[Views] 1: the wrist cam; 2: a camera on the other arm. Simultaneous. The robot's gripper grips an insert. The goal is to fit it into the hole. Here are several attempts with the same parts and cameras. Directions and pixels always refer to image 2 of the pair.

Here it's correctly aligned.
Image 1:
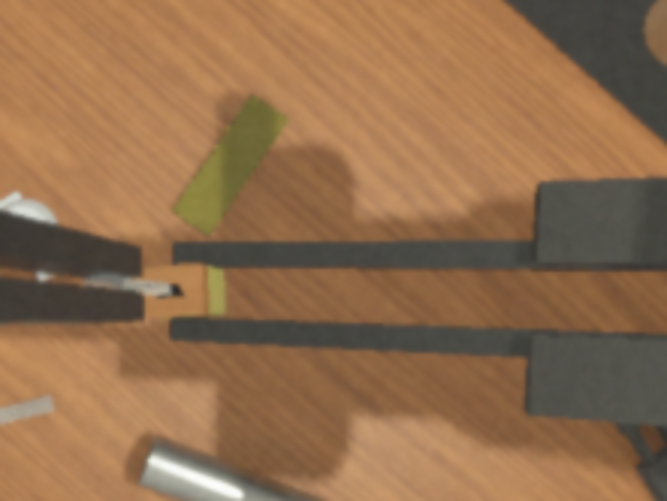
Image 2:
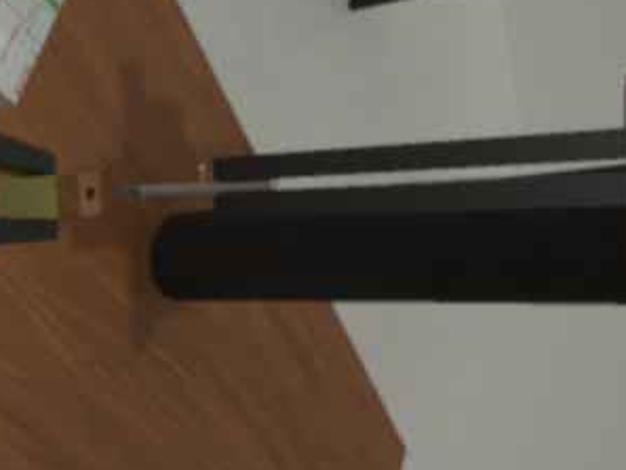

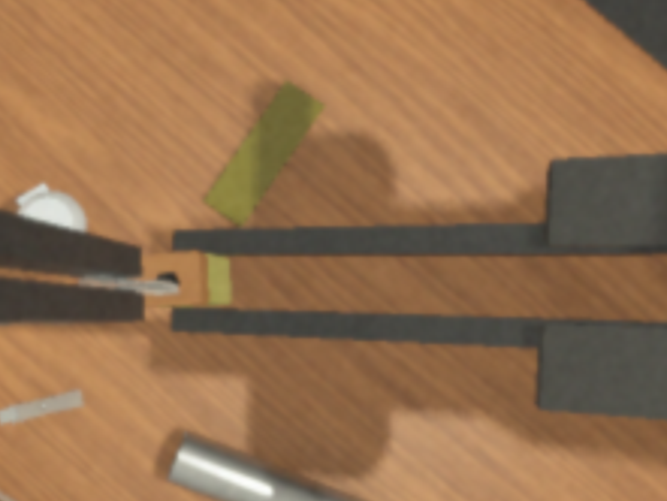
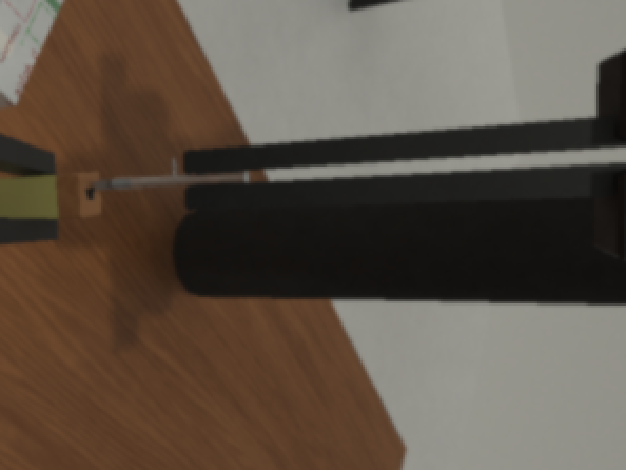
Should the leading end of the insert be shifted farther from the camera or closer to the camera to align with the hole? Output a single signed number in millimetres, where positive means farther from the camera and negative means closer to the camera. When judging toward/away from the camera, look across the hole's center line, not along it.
1
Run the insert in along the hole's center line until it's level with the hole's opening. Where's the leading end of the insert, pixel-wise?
[88, 185]

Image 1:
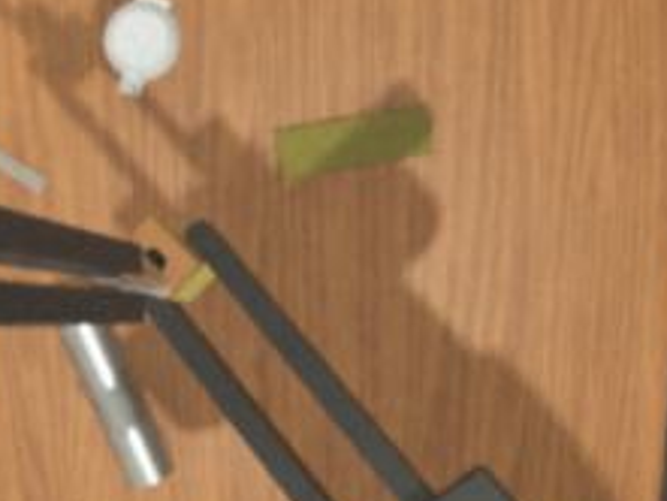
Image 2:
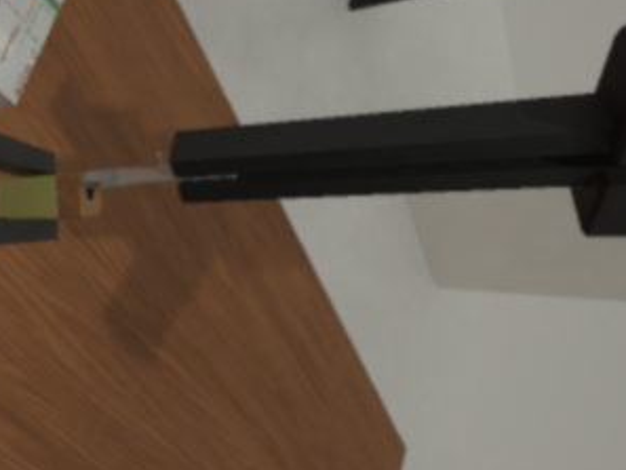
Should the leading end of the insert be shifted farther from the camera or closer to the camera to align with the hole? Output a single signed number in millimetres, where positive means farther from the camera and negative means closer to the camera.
5
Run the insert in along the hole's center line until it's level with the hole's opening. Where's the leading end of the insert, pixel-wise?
[81, 180]
